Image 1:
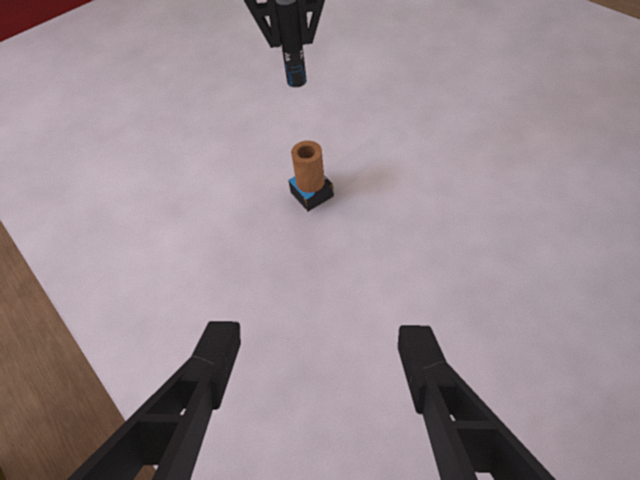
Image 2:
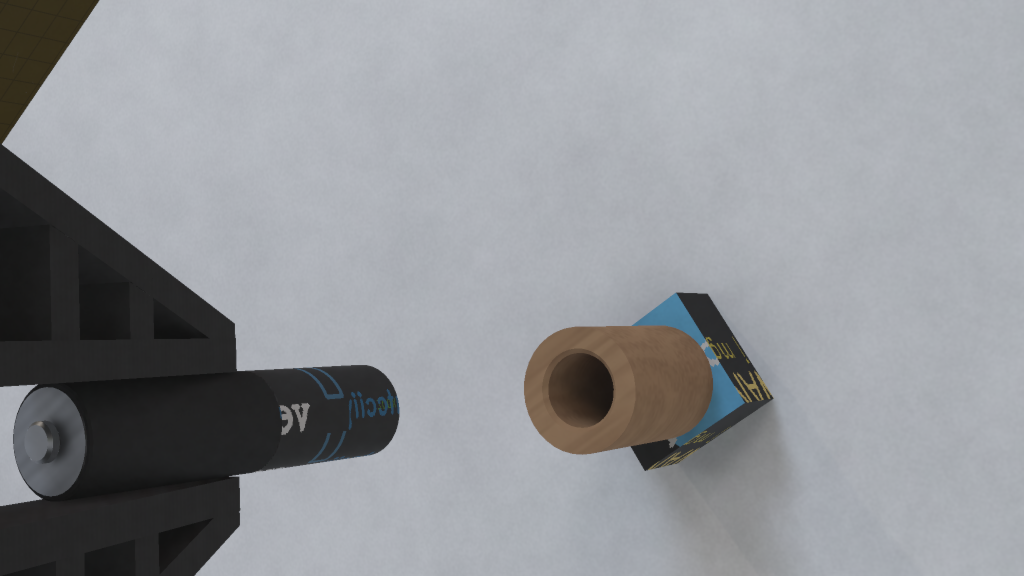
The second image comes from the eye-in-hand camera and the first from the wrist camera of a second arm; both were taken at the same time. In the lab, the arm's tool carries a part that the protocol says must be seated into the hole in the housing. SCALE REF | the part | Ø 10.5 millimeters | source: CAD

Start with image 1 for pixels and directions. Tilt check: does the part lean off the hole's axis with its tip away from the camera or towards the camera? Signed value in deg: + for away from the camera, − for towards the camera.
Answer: 0
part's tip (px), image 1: [296, 81]
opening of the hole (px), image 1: [306, 151]
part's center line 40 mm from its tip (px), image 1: [287, 7]
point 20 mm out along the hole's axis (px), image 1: [303, 126]
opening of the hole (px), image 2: [578, 390]
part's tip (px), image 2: [365, 410]
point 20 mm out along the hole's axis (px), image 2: [506, 397]
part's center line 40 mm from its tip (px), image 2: [85, 437]
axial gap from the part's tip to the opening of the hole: 50.7 mm
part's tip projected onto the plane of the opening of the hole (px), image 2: [578, 388]
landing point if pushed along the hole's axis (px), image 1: [306, 151]
